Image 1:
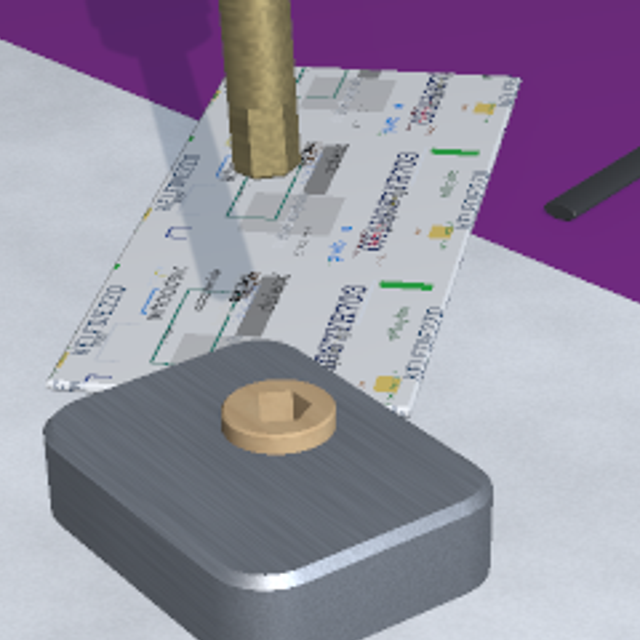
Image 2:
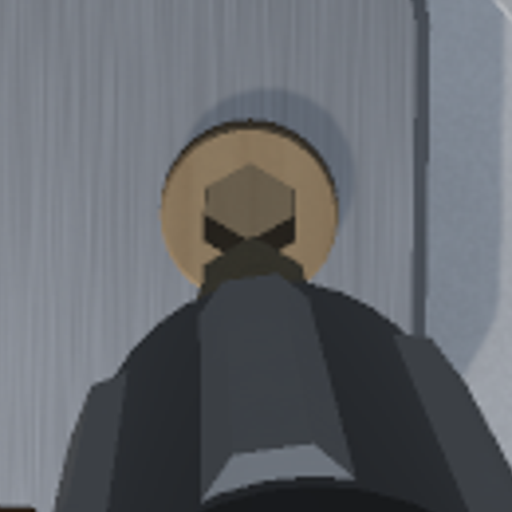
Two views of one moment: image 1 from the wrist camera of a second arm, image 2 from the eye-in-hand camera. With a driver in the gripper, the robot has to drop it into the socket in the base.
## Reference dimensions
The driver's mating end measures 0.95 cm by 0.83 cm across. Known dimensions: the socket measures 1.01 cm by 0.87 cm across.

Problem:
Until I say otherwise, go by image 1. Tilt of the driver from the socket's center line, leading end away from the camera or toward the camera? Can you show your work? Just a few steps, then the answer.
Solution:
Leading end at [267, 170]
10 mm back along its center line: [261, 98]
If it were straight, that would be at [265, 100]
The difference has a component of 3.0 px away from the camera
At about 2.89 px/mm, that's 3.0 / 2.89 = 1.0 mm
Its tail end leans asin(1.0 / 10) = 6° that way, so its leading end points toward the camera
=> toward
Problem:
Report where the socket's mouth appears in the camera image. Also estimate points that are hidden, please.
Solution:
[278, 406]
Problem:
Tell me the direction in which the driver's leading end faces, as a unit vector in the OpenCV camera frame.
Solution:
[0.09, 0.83, 0.54]
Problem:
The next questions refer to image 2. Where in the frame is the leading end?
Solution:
[252, 292]
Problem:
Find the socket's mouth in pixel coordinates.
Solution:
[249, 215]
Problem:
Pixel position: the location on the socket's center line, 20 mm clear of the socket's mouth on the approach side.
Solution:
[248, 265]
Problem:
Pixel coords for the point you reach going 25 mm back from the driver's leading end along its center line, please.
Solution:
[258, 336]
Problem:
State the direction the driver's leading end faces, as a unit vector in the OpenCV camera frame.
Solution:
[-0.01, 0.13, 0.99]
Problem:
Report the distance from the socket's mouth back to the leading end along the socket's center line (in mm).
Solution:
36.3
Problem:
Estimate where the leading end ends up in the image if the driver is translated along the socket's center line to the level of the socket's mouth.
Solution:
[254, 199]
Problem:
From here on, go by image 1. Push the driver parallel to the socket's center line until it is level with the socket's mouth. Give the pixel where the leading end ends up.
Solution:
[274, 401]
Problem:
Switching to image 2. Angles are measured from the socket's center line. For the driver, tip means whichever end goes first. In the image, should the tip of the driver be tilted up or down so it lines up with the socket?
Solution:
up
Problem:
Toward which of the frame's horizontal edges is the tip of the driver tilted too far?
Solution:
Toward the bottom edge
